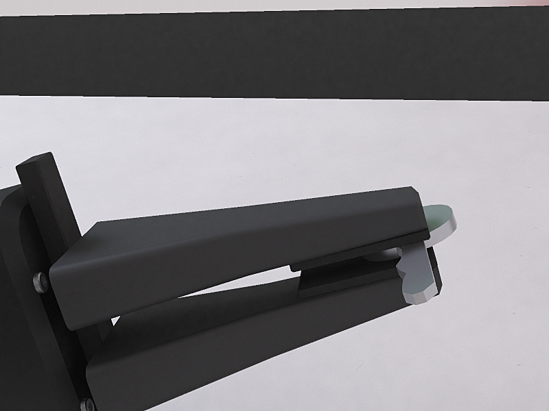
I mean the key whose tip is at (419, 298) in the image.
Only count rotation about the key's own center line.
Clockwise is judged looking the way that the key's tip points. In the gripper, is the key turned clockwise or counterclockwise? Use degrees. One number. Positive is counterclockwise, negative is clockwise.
-5.0
